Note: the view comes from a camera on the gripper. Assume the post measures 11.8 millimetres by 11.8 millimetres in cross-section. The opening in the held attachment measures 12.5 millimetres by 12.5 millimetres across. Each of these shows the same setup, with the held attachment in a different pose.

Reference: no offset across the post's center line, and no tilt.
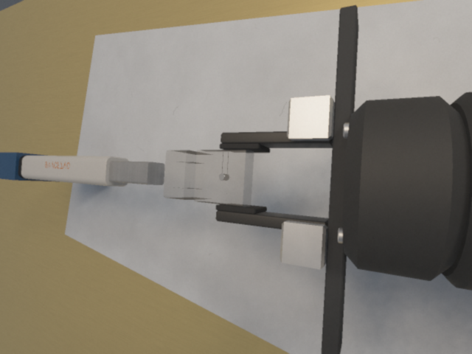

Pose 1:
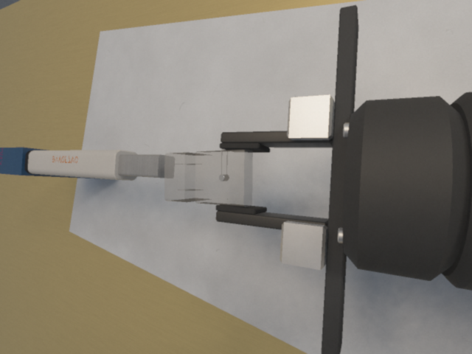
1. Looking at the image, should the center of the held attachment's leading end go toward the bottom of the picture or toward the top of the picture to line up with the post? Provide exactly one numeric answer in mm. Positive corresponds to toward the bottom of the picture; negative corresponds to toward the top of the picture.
-4.7
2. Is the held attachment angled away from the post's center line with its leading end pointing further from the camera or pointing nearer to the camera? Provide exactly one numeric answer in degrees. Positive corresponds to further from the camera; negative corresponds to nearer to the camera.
0
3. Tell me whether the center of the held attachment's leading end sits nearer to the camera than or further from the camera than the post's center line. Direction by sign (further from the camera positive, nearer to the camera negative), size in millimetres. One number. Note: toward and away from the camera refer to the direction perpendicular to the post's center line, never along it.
-1.6
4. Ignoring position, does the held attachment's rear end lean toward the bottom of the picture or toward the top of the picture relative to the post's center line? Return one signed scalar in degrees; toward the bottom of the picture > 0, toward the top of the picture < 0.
-2

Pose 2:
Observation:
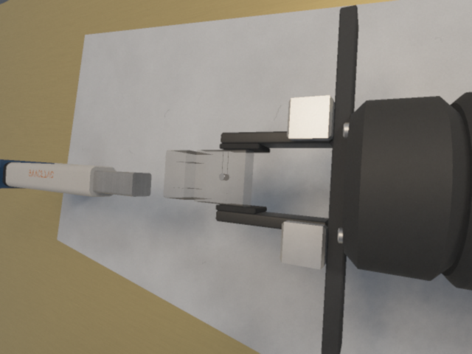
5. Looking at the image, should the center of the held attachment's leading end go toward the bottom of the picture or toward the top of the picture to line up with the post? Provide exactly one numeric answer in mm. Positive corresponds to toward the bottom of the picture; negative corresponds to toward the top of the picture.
6.0
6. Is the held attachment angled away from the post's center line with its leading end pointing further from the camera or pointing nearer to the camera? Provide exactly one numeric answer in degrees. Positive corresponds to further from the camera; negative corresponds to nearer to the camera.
0
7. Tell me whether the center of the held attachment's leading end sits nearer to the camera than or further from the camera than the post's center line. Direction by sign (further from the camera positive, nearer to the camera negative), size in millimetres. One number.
9.1
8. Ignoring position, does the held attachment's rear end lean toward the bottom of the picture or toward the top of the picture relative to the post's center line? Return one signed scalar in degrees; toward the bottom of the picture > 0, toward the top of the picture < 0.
0

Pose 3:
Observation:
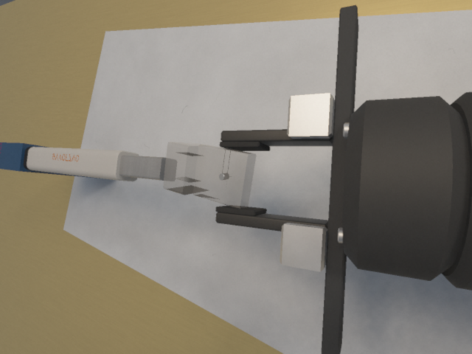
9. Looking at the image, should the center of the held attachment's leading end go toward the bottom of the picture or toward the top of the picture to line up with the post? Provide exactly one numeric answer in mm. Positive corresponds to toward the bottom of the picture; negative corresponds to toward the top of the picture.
2.9
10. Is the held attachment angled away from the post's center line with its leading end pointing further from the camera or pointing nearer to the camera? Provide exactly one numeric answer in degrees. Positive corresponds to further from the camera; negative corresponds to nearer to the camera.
0
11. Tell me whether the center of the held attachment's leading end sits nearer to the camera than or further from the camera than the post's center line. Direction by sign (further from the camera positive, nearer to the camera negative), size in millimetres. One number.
-2.8
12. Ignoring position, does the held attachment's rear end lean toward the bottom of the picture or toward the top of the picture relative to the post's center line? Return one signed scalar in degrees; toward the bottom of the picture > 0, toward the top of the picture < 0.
8

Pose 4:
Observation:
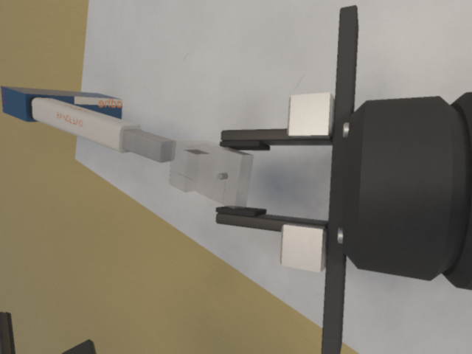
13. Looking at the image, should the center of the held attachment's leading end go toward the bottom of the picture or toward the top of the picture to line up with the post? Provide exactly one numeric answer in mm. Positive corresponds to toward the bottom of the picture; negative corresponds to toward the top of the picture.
-1.4
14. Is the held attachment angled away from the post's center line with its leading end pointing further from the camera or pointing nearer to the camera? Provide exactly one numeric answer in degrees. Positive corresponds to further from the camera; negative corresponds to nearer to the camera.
13
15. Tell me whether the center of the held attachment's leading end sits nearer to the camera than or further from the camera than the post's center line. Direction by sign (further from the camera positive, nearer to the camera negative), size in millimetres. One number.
-4.6

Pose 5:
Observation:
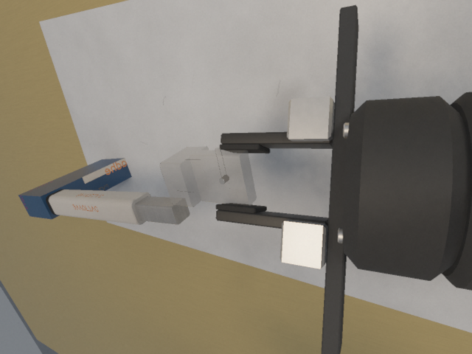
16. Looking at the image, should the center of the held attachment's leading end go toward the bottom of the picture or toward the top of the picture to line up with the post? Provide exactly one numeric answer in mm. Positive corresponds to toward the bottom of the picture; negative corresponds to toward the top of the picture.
19.0
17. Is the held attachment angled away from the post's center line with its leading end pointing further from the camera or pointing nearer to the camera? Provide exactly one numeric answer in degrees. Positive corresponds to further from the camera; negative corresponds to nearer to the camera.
-1
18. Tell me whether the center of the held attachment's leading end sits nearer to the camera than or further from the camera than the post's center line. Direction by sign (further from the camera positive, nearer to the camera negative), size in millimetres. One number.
-16.3
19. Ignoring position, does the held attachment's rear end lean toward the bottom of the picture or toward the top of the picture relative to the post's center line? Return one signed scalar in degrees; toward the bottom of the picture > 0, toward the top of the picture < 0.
3

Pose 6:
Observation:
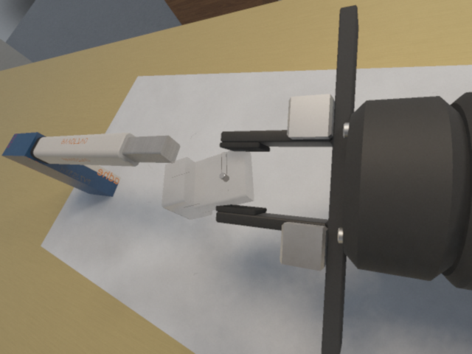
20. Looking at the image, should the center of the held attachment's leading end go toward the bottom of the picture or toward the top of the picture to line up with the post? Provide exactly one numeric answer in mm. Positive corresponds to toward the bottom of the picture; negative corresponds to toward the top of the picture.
-21.9
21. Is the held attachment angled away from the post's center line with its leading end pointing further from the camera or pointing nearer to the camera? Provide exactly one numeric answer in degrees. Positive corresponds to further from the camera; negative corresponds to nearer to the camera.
-5
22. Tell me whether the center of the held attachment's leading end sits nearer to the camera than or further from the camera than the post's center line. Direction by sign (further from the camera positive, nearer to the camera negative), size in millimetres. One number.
-9.9
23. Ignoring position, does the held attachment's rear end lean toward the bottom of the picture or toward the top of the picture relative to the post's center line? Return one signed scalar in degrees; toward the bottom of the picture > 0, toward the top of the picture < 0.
-17
